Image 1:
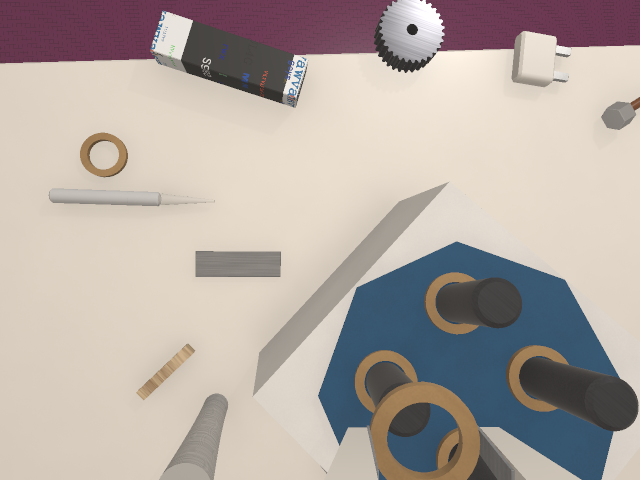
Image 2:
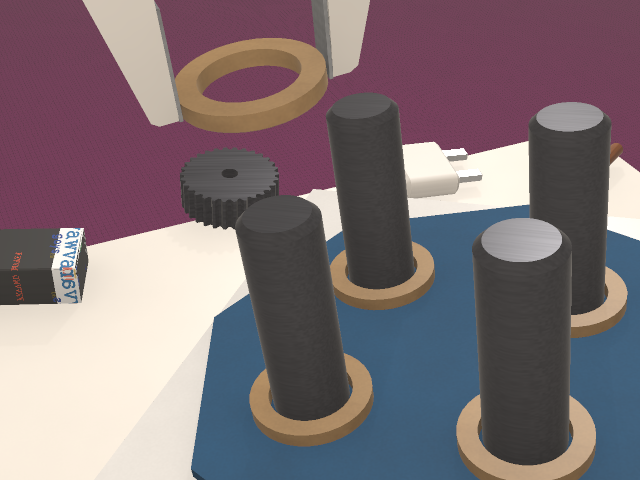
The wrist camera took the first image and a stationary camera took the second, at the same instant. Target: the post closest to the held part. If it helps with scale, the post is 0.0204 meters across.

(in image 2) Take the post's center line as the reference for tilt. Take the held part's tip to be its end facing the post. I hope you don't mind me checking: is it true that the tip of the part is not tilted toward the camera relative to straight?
Yes
